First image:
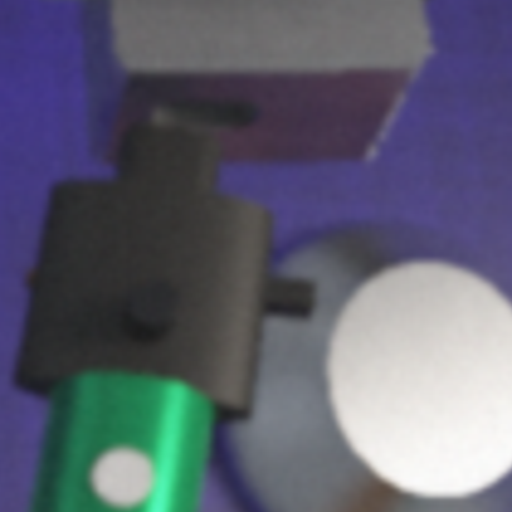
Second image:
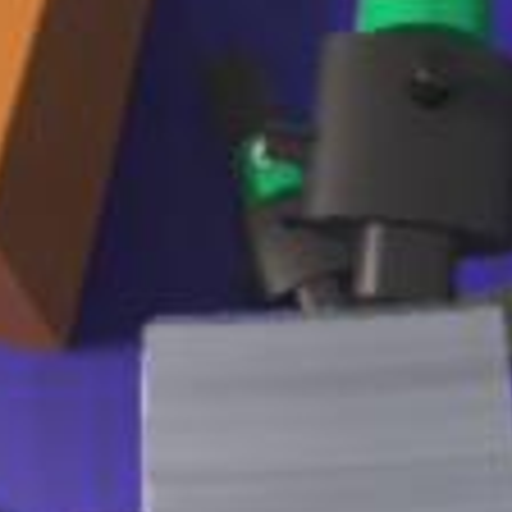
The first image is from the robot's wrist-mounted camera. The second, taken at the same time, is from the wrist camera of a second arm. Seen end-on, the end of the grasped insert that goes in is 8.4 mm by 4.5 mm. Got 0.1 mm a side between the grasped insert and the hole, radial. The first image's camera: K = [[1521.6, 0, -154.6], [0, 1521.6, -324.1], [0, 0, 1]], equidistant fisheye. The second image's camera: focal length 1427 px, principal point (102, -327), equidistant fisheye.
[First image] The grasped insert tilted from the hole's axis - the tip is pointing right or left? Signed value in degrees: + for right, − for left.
10.4

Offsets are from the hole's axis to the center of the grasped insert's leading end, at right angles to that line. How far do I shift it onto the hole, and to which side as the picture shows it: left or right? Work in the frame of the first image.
3 mm to the right

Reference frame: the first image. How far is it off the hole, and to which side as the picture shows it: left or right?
3 mm to the left

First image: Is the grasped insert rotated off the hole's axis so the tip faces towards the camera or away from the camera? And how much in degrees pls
Away, 2.6°

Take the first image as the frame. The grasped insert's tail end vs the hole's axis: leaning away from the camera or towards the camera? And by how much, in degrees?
Towards, 2.6°
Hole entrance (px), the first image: (207, 115)
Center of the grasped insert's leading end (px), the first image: (171, 138)
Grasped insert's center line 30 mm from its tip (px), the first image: (116, 490)
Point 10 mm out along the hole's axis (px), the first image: (217, 225)
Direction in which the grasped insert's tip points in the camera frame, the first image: [0.24, -0.68, 0.69]
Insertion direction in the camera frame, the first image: [0.05, -0.70, 0.71]
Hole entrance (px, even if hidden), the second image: (365, 335)
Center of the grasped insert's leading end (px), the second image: (402, 306)
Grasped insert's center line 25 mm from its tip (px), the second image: (424, 35)
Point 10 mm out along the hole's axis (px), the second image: (354, 218)
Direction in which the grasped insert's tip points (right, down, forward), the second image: [-0.18, 0.72, -0.67]
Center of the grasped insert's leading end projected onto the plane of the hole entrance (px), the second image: (405, 332)
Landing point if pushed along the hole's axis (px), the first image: (169, 115)
